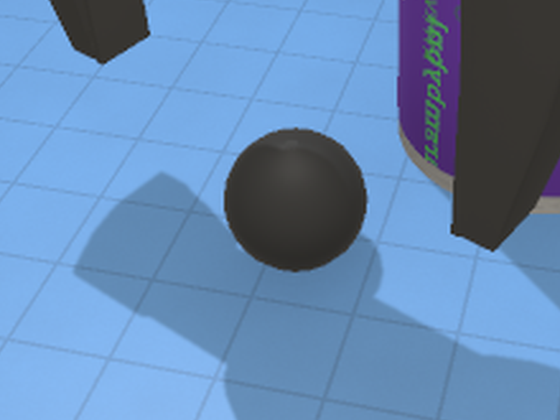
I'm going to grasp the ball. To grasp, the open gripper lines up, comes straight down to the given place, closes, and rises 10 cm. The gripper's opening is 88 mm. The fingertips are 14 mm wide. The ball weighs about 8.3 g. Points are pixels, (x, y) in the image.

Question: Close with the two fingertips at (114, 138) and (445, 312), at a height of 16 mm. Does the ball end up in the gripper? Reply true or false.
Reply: true
